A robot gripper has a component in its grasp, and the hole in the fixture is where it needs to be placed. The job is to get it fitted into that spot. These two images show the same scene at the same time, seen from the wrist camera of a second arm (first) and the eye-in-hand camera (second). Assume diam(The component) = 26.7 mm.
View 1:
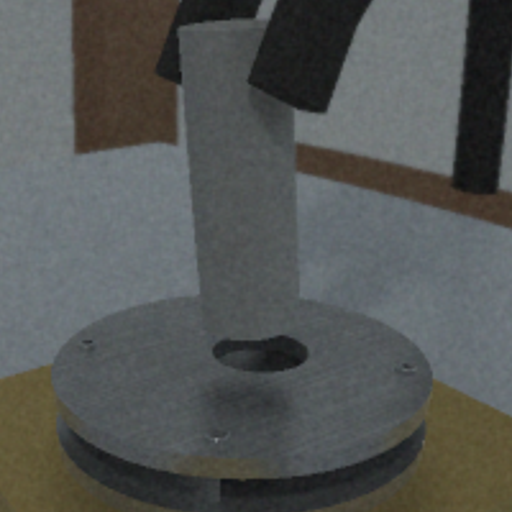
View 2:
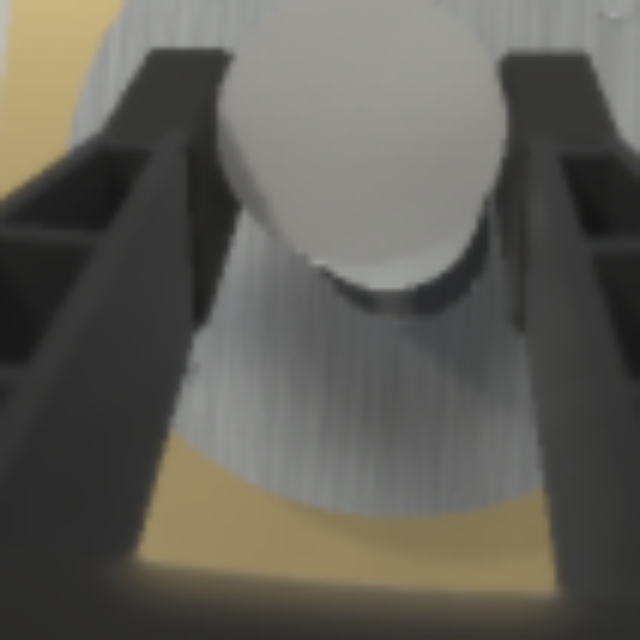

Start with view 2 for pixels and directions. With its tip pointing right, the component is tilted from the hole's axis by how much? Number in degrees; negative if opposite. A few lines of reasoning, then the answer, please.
Tip at (387, 201)
50 mm back along its center line: (373, 160)
If it were straight, that would be at (376, 208)
The difference has a component of 3.1 px left
At about 9.04 px/mm, that's 3.1 / 9.04 = 0.3 mm
Its tail end leans asin(0.3 / 50) = 0° that way
=> 0
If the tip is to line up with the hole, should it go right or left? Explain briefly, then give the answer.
Tip at (387, 201), hole at (402, 235)
Gap along the axis ≈ 12.3 mm
Pushed straight in, it lands at (389, 200)
Its miss has a component of 12.7 px left
Scale that way ≈ 6.5 px/mm
Offset = 12.7 / 6.5 = 2.0 mm
=> Right
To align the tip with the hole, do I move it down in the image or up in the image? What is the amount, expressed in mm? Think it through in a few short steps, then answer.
Tip at (387, 201), hole at (402, 235)
Gap along the axis ≈ 12.3 mm
Pushed straight in, it lands at (389, 200)
Its miss has a component of 35.8 px up in the image
Scale that way ≈ 6.29 px/mm
Offset = 35.8 / 6.29 = 5.7 mm
=> Down, 5.7 mm
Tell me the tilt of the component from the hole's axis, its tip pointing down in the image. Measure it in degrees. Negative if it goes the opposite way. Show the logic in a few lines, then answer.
Tip at (387, 201)
50 mm back along its center line: (373, 160)
If it were straight, that would be at (376, 208)
The difference has a component of 48.0 px up in the image
At about 8.79 px/mm, that's 48.0 / 8.79 = 5.5 mm
Its tail end leans asin(5.5 / 50) = 6° that way, so its tip points down in the image
=> +6
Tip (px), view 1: (251, 318)
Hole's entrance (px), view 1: (260, 351)
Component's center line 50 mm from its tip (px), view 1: (240, 138)
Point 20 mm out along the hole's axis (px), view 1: (262, 285)
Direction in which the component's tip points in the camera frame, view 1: [0.04, 0.82, 0.57]
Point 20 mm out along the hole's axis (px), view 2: (400, 241)
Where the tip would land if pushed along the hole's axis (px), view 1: (250, 358)
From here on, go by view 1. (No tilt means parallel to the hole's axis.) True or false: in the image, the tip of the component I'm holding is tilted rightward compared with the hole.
True
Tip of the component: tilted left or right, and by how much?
Right by 4°
